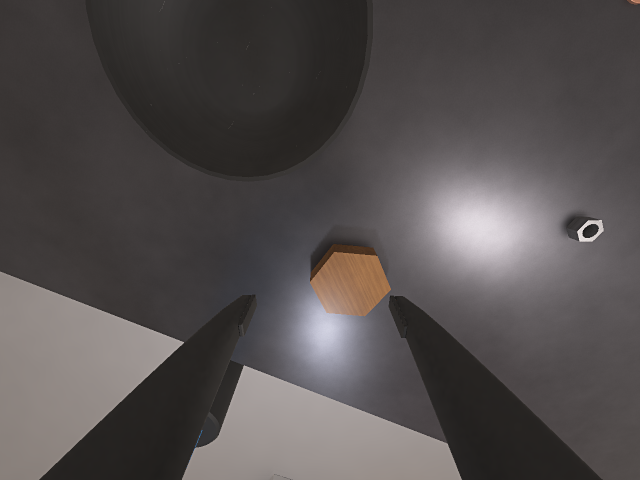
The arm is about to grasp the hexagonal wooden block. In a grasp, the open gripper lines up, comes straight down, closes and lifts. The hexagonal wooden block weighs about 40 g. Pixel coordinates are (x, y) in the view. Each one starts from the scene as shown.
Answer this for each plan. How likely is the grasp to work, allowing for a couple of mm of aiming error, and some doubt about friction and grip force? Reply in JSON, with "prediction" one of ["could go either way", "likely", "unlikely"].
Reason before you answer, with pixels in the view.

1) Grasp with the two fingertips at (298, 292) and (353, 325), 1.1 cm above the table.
Way in: clear.
The fingers overlap it by 0.7 cm from their tips.
They only catch its edge, so the first finger pushes it aside.
Answer: {"prediction": "unlikely"}

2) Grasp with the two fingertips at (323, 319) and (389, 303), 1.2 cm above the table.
Way in: clear.
The fingers overlap it by 0.6 cm from their tips.
They only catch its edge, so the first finger pushes it aside.
Answer: {"prediction": "unlikely"}
